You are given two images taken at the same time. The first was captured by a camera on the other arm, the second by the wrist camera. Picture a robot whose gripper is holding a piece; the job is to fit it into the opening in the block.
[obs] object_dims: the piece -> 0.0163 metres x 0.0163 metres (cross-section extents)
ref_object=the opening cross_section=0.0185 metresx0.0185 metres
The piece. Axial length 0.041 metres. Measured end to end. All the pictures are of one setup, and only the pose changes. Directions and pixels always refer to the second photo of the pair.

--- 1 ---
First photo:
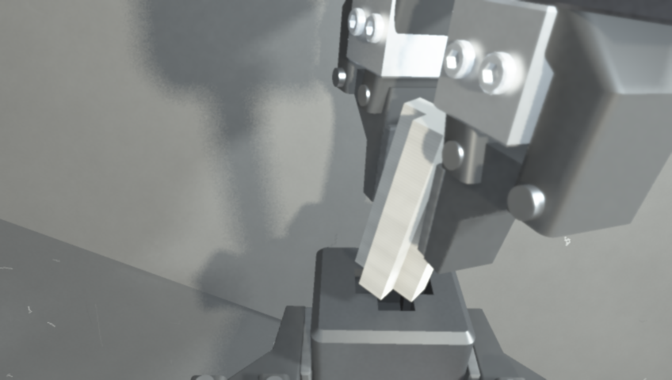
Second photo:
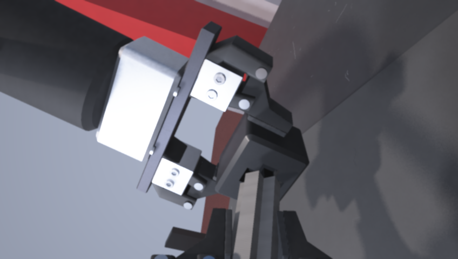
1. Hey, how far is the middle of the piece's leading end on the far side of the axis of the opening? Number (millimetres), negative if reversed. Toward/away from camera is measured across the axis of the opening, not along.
-1.9

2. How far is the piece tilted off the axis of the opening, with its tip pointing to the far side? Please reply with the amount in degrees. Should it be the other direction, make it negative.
-9.3

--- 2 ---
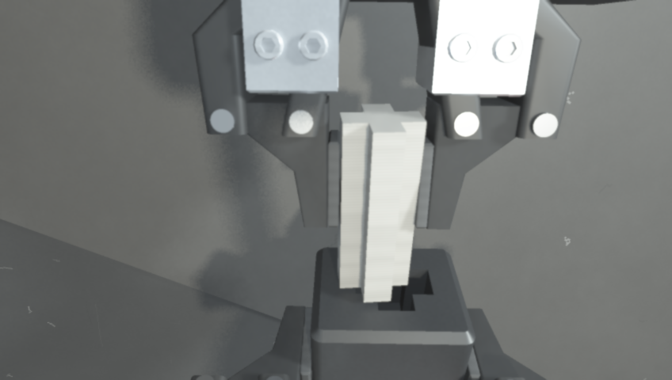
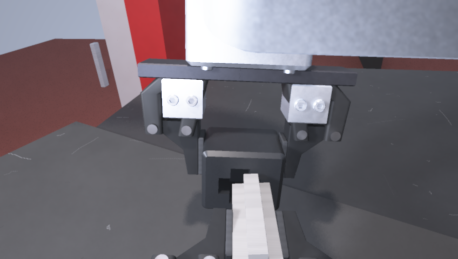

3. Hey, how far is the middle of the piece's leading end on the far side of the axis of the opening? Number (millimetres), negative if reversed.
1.0

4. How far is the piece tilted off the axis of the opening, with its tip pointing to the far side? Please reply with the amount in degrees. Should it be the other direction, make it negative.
-3.9

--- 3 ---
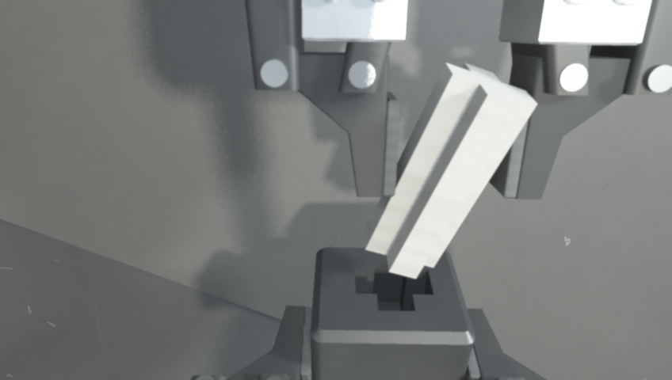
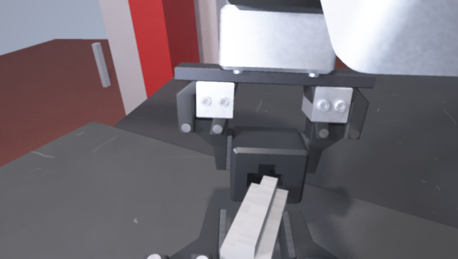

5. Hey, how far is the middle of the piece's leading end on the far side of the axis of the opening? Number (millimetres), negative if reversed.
-1.7

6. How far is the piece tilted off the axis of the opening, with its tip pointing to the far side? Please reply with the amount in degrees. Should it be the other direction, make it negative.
5.3

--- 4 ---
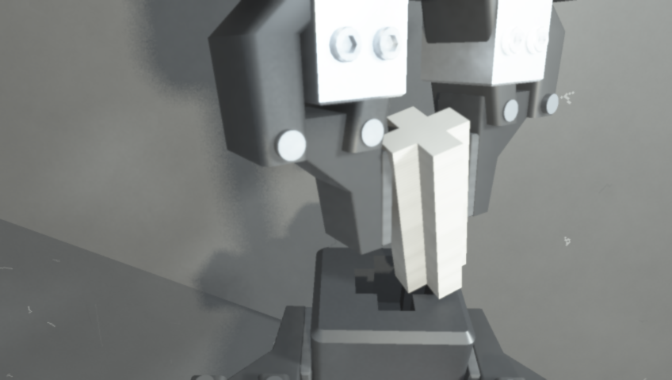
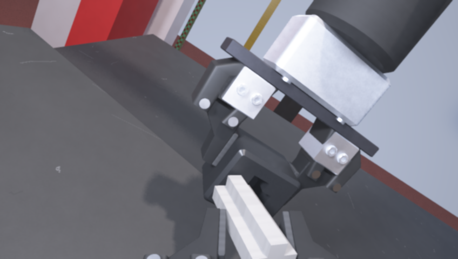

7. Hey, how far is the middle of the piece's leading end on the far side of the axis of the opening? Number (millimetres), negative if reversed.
-5.5

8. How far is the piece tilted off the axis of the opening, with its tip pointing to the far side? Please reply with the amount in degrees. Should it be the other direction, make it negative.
-2.9
